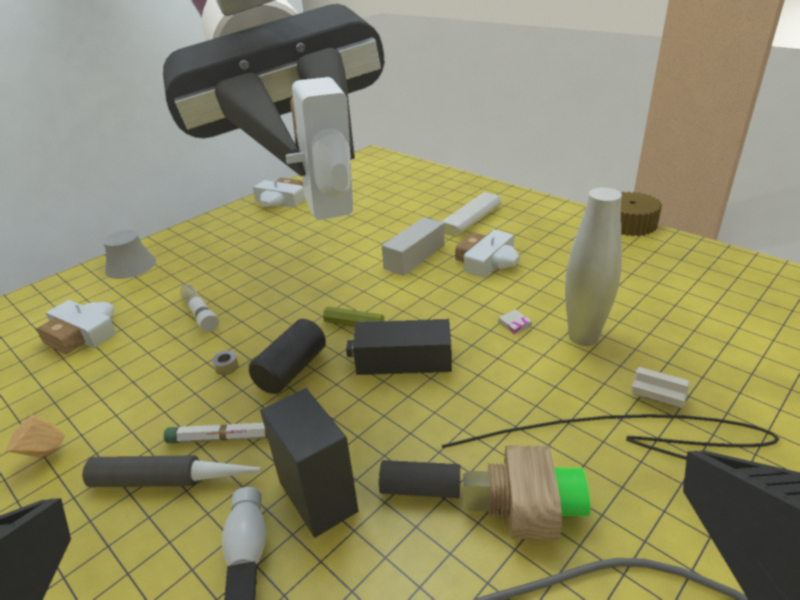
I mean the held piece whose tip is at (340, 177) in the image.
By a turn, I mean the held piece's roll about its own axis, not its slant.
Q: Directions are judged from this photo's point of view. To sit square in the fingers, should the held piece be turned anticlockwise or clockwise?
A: anticlockwise

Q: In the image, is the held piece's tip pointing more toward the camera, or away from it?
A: toward

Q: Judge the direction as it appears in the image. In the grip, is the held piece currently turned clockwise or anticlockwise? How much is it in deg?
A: 11° clockwise

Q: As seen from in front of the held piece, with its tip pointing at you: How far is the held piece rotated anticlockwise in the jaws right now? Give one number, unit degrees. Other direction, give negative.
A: -11
